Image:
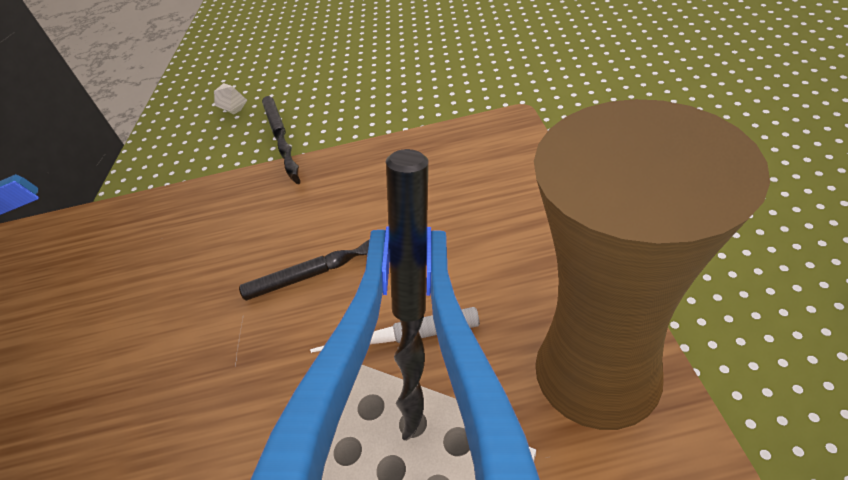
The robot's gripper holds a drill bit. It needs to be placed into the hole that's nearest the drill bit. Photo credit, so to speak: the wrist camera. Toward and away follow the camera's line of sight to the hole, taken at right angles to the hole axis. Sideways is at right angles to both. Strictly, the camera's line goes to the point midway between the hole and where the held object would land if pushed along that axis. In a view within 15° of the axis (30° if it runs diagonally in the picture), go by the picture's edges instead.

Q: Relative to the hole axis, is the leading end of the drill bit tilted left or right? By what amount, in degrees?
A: Left, 11°
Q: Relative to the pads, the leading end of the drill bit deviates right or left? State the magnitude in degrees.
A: 0°
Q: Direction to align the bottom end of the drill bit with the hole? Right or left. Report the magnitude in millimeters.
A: Right, 1.8 mm
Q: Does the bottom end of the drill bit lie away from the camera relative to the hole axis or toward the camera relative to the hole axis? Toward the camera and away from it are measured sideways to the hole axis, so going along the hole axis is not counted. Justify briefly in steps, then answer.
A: Leading end at x=410, y=429, hole at x=412, y=423
Gap along the axis ≈ 3.8 mm
Pushed straight in, it lands at x=411, y=433
Its miss has a component of 8.4 px toward the camera
Scale that way ≈ 2.43 px/mm
Offset = 8.4 / 2.43 = 3.5 mm
Answer: Toward
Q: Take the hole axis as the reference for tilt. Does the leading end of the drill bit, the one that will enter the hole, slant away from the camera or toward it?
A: toward
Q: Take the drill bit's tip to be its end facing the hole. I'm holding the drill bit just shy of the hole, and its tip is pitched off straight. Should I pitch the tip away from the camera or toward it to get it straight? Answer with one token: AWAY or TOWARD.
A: AWAY
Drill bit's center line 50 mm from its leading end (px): x=409, y=343
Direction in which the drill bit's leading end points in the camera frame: [-0.01, 0.77, 0.63]
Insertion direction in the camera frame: [0.13, 0.66, 0.74]
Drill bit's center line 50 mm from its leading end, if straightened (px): x=385, y=365
